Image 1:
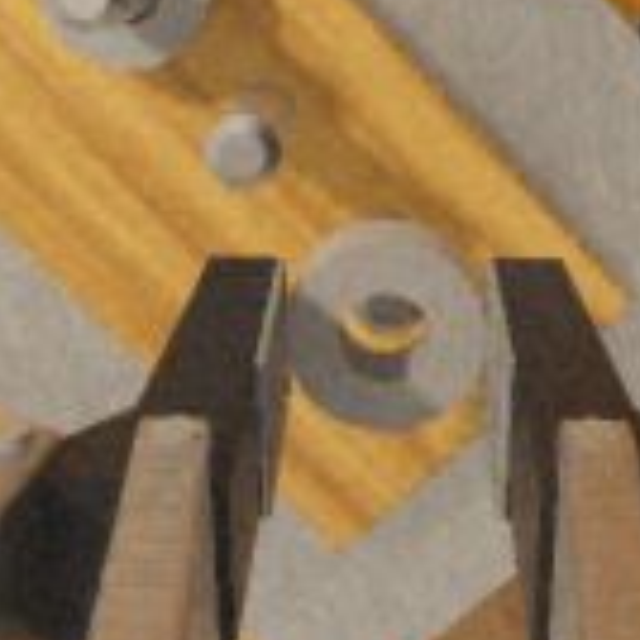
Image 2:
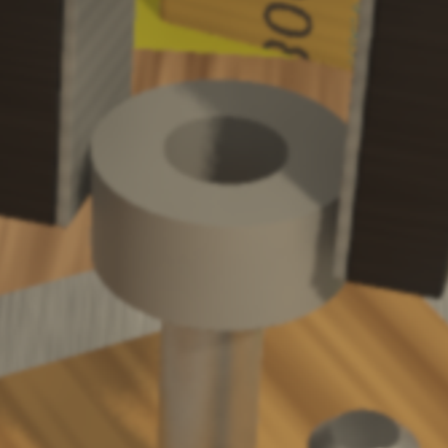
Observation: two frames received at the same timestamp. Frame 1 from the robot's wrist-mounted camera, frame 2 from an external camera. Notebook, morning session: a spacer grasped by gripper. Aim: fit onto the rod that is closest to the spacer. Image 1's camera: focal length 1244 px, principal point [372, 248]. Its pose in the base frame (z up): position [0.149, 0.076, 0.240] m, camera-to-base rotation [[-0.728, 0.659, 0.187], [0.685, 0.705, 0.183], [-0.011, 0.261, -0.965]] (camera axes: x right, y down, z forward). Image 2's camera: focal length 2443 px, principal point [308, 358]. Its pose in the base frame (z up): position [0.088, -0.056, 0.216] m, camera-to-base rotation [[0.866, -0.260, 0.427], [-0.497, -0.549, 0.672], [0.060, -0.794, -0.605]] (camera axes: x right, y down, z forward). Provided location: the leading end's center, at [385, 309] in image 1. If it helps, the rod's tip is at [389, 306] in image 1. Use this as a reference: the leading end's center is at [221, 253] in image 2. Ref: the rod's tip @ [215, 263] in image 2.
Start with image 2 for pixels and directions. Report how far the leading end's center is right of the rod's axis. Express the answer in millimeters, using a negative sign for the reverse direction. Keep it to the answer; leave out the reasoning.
+1
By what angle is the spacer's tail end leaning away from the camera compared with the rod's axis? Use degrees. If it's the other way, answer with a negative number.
0
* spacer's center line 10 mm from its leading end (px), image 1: [385, 333]
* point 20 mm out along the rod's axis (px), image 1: [389, 357]
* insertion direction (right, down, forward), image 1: [0.01, -0.26, 0.97]
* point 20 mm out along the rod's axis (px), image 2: [223, 85]
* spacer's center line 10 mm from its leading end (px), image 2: [225, 166]
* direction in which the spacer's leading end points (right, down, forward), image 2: [-0.06, 0.79, 0.61]
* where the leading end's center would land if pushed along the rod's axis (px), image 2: [221, 263]
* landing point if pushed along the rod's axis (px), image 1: [385, 307]
